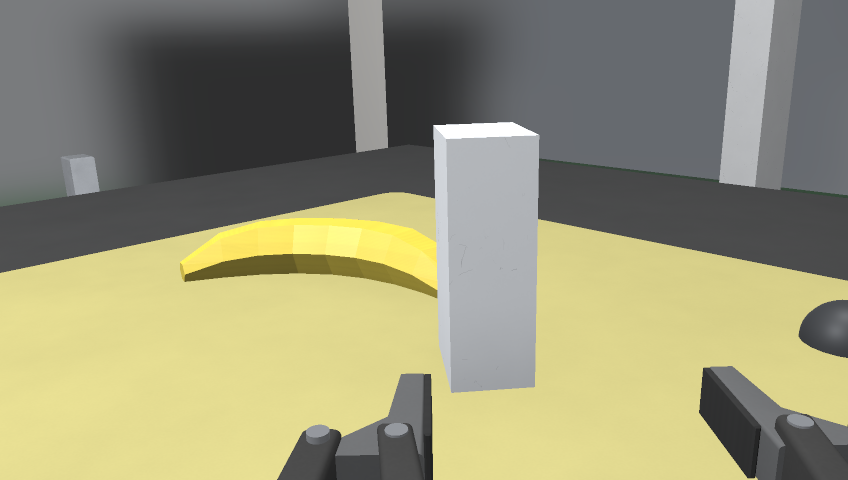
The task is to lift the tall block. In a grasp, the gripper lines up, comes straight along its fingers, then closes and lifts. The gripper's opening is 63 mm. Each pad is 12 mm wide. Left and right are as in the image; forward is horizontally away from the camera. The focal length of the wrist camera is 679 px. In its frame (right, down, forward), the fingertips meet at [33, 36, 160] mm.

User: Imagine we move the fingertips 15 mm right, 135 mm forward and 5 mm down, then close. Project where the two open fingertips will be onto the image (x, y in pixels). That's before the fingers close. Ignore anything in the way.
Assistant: [462, 250] and [610, 246]

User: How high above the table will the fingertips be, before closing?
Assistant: 44 mm

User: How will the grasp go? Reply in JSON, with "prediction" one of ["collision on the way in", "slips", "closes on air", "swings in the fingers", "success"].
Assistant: {"prediction": "collision on the way in"}

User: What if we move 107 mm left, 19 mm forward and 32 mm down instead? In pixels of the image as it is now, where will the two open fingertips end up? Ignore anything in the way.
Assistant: [48, 476] and [275, 471]

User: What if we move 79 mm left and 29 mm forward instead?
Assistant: [147, 351] and [374, 346]
